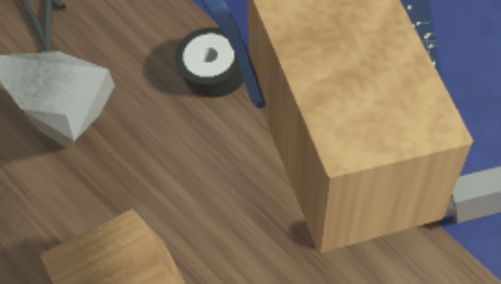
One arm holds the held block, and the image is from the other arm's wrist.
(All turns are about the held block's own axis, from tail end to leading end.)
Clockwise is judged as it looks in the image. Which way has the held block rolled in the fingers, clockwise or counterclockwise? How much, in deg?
Clockwise, 21.1°
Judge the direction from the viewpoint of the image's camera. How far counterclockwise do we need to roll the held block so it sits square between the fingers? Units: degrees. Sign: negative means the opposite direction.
21.1
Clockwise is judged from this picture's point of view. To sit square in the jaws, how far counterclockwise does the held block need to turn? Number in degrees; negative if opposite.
21.1
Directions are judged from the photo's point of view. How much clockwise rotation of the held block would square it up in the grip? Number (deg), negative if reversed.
-21.1
